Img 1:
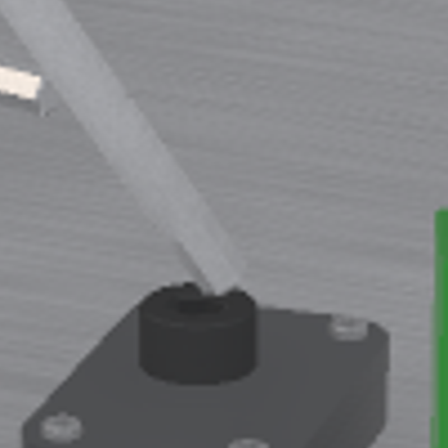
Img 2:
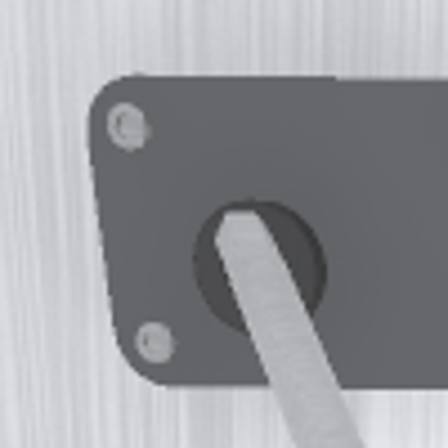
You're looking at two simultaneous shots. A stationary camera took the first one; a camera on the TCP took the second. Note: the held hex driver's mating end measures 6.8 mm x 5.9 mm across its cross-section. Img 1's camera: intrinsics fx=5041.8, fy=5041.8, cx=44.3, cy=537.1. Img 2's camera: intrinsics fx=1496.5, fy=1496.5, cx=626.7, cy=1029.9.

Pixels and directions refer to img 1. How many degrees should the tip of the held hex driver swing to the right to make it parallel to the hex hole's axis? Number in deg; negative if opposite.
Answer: -30.5
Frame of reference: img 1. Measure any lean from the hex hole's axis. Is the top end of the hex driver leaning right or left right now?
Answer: Left
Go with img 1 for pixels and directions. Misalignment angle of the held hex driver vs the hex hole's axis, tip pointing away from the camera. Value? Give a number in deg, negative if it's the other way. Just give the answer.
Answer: 12.8
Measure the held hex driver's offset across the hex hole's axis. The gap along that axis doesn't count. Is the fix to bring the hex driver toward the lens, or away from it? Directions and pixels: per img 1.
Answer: Away from the lens, 0.9 mm.
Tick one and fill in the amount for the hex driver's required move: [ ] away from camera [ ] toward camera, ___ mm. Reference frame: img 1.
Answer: Away from camera, 0.9 mm
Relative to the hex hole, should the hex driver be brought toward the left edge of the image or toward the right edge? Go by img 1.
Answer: It should be brought toward the left edge.
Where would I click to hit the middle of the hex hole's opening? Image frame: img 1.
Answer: [198, 303]
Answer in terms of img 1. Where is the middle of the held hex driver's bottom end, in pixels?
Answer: [226, 279]
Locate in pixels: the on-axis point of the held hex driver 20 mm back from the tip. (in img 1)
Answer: [145, 165]
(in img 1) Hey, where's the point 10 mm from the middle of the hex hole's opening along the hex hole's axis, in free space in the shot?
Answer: [198, 229]
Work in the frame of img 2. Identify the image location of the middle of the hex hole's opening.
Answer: [254, 269]
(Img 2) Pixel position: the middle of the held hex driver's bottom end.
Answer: [242, 236]
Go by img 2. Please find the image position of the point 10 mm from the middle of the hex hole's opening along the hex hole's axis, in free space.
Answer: [236, 271]
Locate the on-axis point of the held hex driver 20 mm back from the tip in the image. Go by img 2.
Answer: [278, 322]
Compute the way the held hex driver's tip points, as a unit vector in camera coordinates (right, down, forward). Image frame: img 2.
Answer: [-0.34, -0.77, 0.54]
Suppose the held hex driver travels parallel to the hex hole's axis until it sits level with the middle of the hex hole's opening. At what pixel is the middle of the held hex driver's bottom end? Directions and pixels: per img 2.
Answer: [249, 236]
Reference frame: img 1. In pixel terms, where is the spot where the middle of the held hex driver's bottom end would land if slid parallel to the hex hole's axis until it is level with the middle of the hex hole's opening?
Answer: [226, 305]
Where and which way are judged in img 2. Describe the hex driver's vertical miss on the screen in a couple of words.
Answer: Too far up
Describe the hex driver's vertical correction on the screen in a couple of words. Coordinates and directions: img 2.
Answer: Move it down
